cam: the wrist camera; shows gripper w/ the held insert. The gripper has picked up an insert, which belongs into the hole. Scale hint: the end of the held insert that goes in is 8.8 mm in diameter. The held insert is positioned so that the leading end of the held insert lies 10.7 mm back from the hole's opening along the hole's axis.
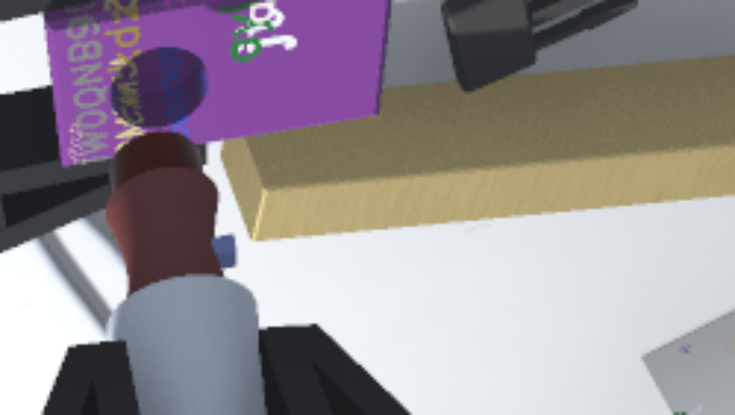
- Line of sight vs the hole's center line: 39.5°
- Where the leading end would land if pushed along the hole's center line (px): (141, 91)
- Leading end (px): (154, 161)
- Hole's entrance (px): (159, 88)
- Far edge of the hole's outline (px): (166, 126)
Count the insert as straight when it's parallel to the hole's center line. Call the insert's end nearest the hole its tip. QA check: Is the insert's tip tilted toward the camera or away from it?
The tip is tilted 7.4° toward the camera.
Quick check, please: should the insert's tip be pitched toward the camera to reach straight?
No
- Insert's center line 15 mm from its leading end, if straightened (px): (174, 270)
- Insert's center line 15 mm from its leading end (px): (175, 284)
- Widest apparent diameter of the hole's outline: 102 px
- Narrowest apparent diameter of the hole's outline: 77 px
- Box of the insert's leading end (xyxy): [111, 131, 197, 189]
